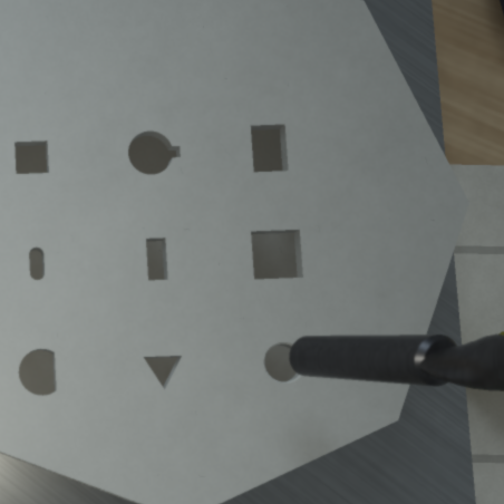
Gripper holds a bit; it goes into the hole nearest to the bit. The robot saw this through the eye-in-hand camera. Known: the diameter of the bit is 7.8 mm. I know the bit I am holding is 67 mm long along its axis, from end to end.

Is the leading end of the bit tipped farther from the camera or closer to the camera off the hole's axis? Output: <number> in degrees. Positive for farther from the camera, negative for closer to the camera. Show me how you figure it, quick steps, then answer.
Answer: Leading end at (304, 355)
30 mm back along its center line: (442, 360)
If it were straight, that would be at (413, 330)
The difference has a component of 23.3 px farther from the camera
At about 6.73 px/mm, that's 23.3 / 6.73 = 3.5 mm
Its rear end leans asin(3.5 / 30) = 7° that way, so its leading end points closer to the camera
Final answer: -7
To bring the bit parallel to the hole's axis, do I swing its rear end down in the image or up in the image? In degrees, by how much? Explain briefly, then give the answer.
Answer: Leading end at (304, 355)
30 mm back along its center line: (442, 360)
If it were straight, that would be at (413, 330)
The difference has a component of 36.8 px down in the image
At about 6.81 px/mm, that's 36.8 / 6.81 = 5.4 mm
Its rear end leans asin(5.4 / 30) = 10° that way, so its leading end points up in the image
Final answer: up, 10°
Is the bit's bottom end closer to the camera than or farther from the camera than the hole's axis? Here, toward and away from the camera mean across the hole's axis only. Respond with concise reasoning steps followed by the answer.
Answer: Leading end at (304, 355), hole at (284, 362)
Gap along the axis ≈ 16.0 mm
Pushed straight in, it lands at (265, 365)
Its miss has a component of 19.5 px closer to the camera
Scale that way ≈ 4.64 px/mm
Offset = 19.5 / 4.64 = 4.2 mm
Final answer: closer
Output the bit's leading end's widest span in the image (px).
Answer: 33 px
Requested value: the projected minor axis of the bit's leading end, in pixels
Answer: 29 px
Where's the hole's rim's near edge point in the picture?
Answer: (266, 367)
